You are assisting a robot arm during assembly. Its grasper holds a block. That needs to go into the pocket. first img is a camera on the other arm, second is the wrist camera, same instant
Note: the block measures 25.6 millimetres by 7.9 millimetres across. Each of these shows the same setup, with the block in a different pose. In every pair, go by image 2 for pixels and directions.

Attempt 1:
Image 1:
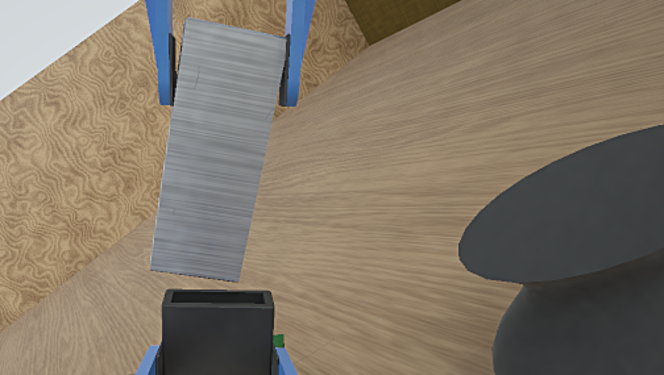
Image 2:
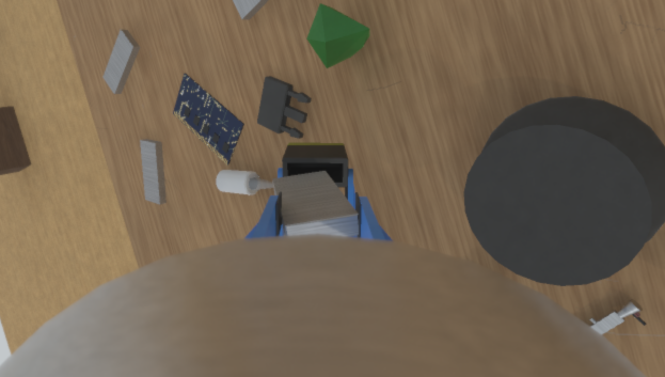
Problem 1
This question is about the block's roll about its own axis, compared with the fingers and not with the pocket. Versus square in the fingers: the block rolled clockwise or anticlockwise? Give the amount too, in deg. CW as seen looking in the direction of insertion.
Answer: Anticlockwise, 7°
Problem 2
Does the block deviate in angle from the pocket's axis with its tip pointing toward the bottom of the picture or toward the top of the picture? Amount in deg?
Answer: 0°
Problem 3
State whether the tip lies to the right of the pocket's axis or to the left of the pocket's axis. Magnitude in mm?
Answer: Left, 7.2 mm
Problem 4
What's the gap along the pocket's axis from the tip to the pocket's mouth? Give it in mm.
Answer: 8.5 mm

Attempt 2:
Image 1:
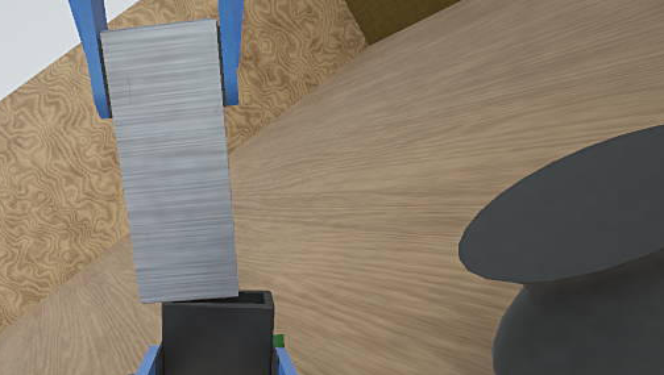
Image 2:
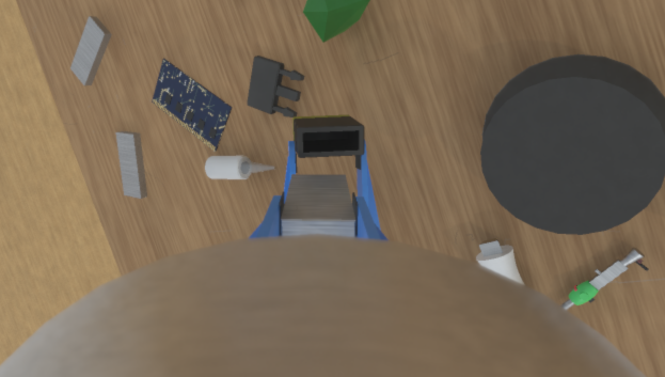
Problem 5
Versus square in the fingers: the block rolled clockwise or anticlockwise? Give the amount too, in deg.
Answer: 0°
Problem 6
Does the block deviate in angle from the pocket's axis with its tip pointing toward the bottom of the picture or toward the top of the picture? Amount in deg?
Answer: 0°
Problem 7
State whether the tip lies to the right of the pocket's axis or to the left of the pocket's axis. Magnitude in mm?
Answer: Left, 6.7 mm
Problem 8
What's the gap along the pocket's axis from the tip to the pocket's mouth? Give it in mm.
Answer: 6.9 mm

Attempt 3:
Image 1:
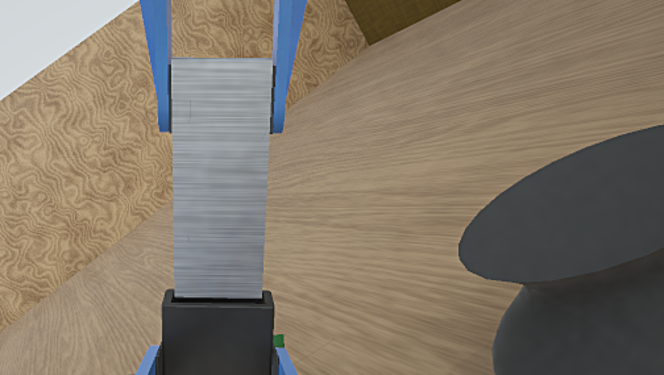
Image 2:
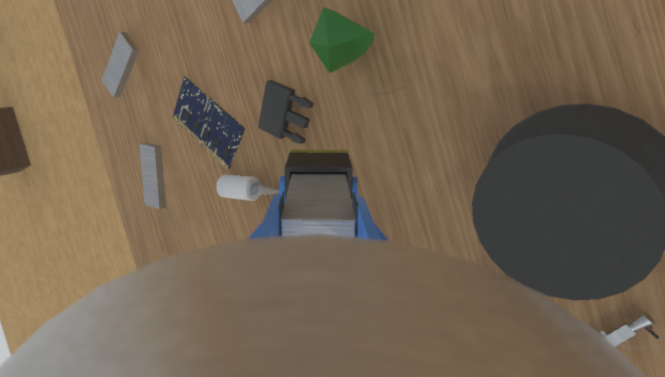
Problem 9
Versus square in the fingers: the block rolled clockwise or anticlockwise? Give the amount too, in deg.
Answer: 0°
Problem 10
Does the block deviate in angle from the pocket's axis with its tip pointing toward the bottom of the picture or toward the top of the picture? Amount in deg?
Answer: 0°
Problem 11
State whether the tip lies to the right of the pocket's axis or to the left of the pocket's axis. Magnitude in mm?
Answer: 0.0 mm
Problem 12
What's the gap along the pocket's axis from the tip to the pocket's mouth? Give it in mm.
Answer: 0.9 mm

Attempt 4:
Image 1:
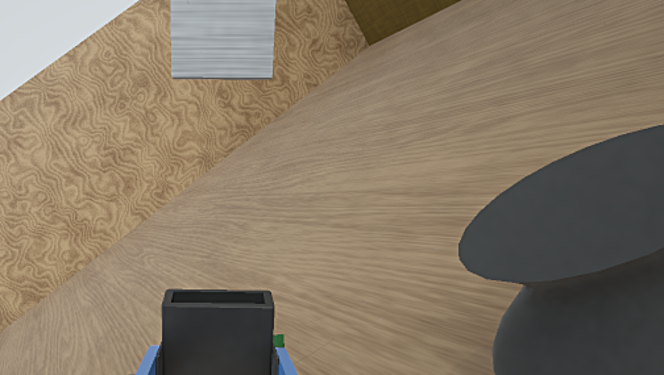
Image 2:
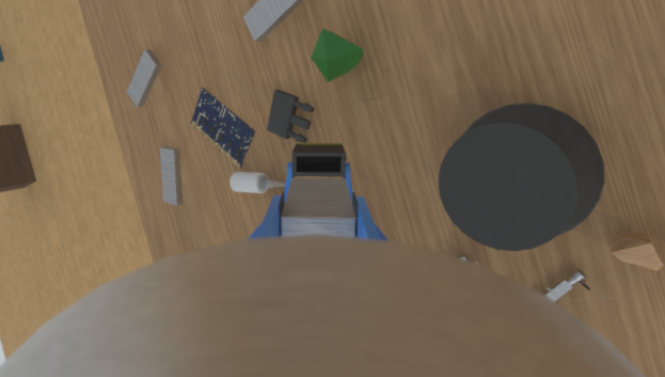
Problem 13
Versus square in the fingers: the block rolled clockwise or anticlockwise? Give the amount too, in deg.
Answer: 0°
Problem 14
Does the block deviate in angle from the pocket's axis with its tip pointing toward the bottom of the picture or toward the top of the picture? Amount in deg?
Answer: 0°
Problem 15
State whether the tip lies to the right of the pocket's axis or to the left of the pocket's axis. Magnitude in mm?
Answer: 0.0 mm
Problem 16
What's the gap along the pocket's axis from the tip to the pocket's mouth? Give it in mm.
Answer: 60.4 mm
